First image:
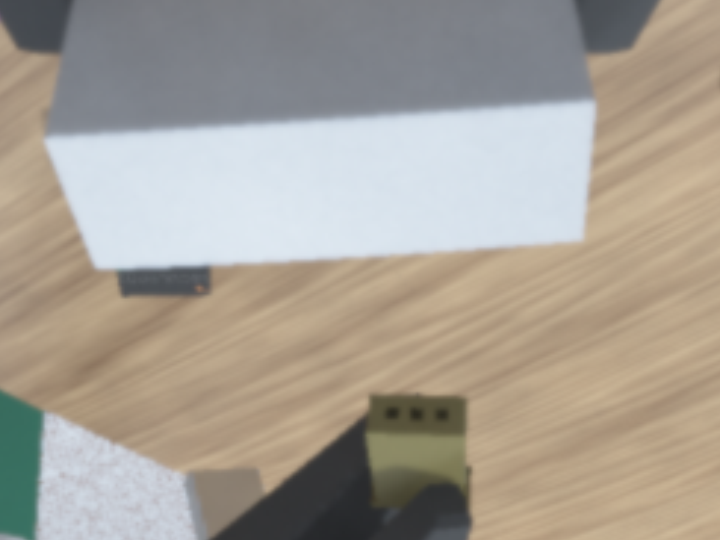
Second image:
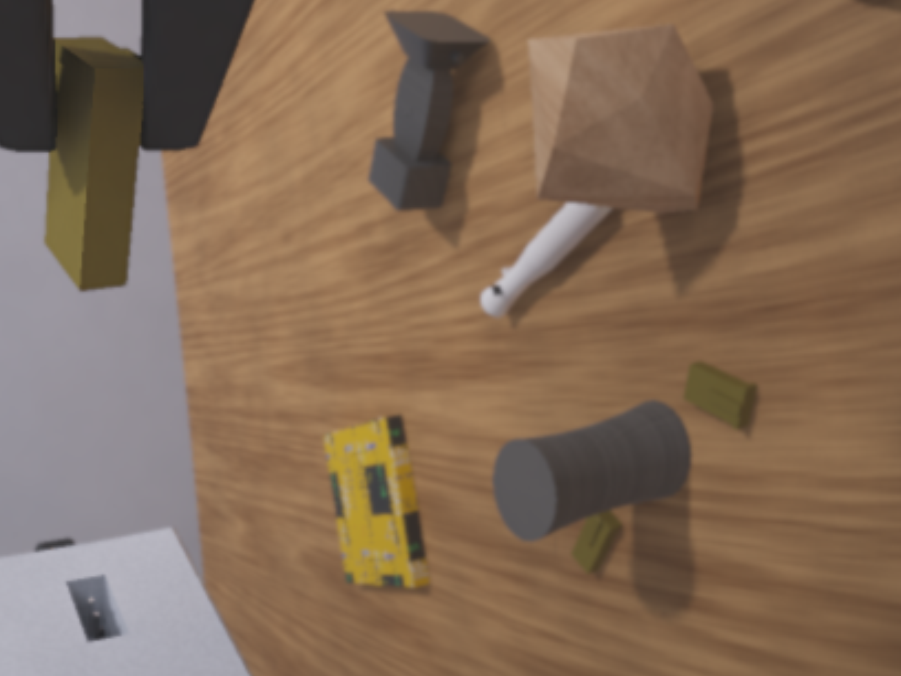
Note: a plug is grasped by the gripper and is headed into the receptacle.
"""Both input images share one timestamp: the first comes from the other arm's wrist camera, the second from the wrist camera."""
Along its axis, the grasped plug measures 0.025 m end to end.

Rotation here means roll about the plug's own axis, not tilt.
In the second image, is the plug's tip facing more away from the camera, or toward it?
Away
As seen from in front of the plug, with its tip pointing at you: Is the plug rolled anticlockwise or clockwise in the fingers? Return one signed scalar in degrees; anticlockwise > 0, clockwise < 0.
-21.2
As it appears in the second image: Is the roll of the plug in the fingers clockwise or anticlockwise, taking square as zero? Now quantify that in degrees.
21.2° anticlockwise
